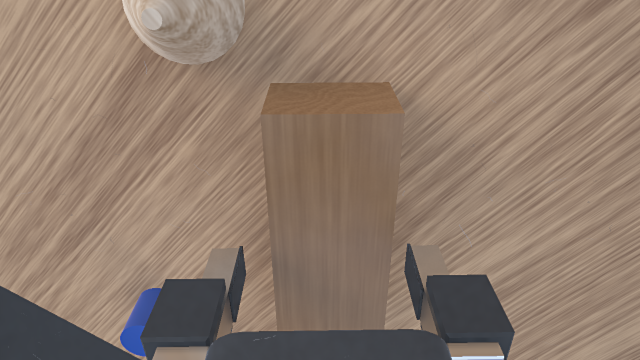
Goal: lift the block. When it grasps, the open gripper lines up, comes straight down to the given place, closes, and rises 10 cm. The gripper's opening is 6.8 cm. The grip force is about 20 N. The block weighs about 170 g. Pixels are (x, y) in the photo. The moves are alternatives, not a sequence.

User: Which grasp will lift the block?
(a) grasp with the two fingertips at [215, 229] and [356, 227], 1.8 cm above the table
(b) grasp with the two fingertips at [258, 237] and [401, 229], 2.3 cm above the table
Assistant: (b)

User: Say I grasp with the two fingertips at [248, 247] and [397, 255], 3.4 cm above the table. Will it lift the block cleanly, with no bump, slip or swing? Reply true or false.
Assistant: true

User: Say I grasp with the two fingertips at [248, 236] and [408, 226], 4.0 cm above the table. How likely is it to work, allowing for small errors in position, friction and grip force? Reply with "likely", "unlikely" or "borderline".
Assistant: borderline

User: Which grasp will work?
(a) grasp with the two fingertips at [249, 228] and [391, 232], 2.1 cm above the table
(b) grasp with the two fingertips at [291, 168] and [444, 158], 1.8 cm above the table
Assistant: (a)

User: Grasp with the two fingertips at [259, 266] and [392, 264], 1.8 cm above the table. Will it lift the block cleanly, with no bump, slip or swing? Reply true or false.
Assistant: true

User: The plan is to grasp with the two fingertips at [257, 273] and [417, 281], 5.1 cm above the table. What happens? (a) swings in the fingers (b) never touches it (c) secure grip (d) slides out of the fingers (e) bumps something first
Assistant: b

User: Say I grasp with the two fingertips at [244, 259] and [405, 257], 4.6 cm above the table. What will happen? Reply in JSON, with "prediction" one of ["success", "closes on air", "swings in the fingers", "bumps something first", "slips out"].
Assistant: {"prediction": "closes on air"}

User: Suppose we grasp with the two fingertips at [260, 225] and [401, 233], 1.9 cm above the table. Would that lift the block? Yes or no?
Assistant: Yes

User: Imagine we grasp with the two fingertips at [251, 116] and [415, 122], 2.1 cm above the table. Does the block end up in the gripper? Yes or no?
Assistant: Yes
